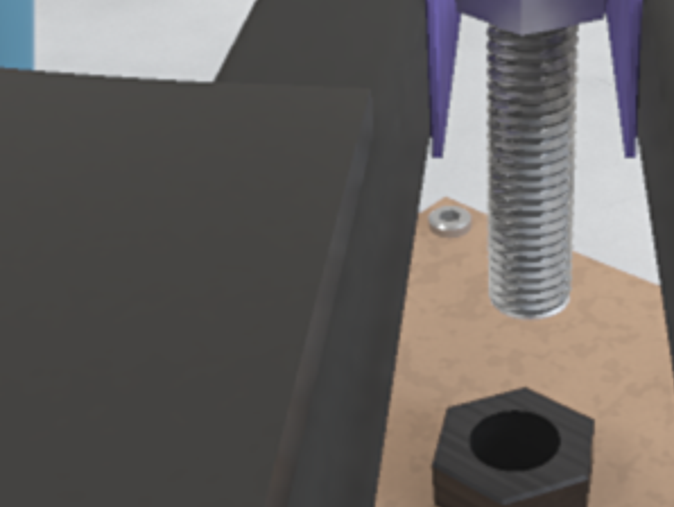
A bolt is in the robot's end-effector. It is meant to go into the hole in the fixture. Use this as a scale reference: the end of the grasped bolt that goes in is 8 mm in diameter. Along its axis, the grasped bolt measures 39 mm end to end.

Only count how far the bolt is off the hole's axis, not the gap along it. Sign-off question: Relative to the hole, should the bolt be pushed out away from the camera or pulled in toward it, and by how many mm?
In toward the camera, 2 mm
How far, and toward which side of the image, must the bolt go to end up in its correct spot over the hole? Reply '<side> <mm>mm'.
left 2mm
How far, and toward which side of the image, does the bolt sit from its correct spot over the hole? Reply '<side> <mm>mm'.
right 2mm
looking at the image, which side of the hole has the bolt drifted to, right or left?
right
